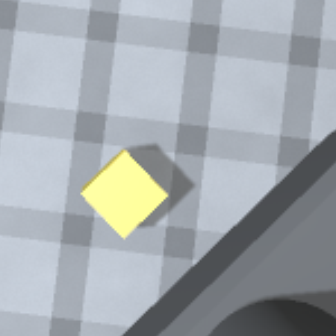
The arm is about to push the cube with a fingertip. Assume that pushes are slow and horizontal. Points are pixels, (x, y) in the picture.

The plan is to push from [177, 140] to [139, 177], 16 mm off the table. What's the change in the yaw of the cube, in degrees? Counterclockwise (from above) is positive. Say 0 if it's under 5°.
0
